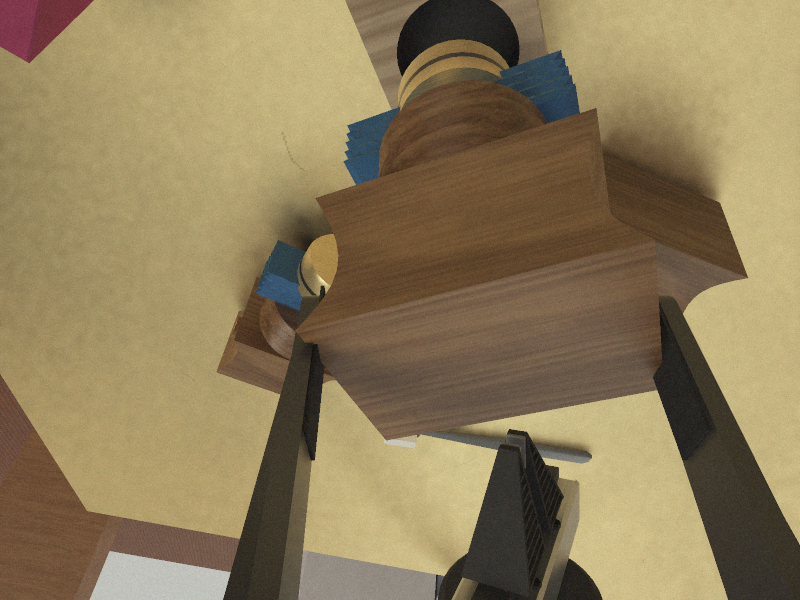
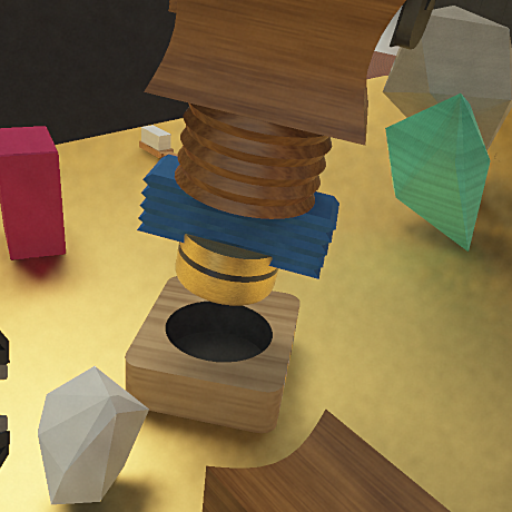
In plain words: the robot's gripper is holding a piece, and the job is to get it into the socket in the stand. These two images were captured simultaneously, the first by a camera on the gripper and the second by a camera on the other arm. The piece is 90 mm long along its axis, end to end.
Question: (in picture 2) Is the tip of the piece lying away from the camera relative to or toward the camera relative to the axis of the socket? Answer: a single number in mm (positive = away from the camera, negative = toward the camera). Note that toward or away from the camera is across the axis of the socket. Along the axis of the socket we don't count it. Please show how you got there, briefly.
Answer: Picture 2: tip at x=223, y=278, socket at x=218, y=329
Picture 1: tip at x=455, y=95, socket at x=457, y=56
Let g be the gap along the axis, d the offset away from picture 2's camera, and s the offset to the right in picture 2
s ≈ 0.1 mm
In picture 2 it looks 16.4 mm out along the axis: 0.83 g + 0.56 d = 16.4
In picture 1 it looks 9.8 mm out along the axis: 0.46 g - 0.77 d - 0.45 s = 9.8
Solving: g = 20.2 mm, d = -0.7 mm
Answer: -0.7
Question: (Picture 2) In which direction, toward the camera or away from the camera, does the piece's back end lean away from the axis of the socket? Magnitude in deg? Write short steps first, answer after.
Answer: Tip at x=223, y=278
50 mm back along its center line: x=259, y=121
If it were straight, that would be at x=238, y=117
The difference has a component of 1.2 px toward the camera
At about 1.06 px/mm, that's 1.2 / 1.06 = 1.1 mm
Its back end leans asin(1.1 / 50) = 1° that way, so its tip points away from the camera
Answer: toward, 1°
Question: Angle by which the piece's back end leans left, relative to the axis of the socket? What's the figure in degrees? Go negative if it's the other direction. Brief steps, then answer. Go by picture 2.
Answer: Tip at x=223, y=278
50 mm back along its center line: x=259, y=121
If it were straight, that would be at x=238, y=117
The difference has a component of 21.4 px right
At about 3.72 px/mm, that's 21.4 / 3.72 = 5.8 mm
Its back end leans asin(5.8 / 50) = 7° that way, so its tip points left
Answer: -7
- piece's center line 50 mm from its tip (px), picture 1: x=471, y=211
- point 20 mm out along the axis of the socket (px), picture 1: x=454, y=92
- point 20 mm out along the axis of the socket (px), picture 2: x=223, y=277
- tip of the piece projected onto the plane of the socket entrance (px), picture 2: x=219, y=330
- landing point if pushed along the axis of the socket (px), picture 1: x=458, y=58
